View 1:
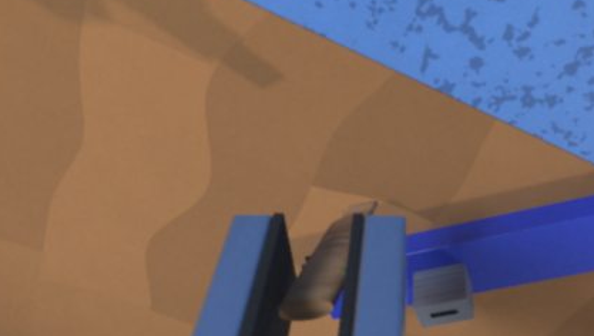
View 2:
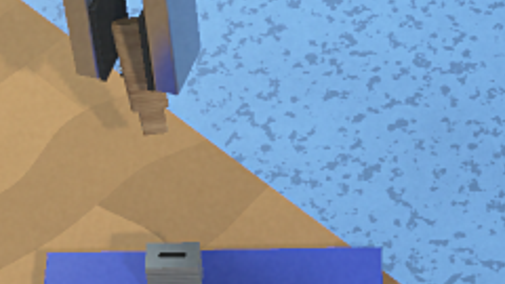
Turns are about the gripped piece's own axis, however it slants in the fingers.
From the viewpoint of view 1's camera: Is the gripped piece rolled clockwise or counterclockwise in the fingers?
Counterclockwise

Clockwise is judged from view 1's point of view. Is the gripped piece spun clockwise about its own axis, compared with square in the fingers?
No

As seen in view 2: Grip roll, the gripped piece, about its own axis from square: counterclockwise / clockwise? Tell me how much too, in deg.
18.5 deg counterclockwise
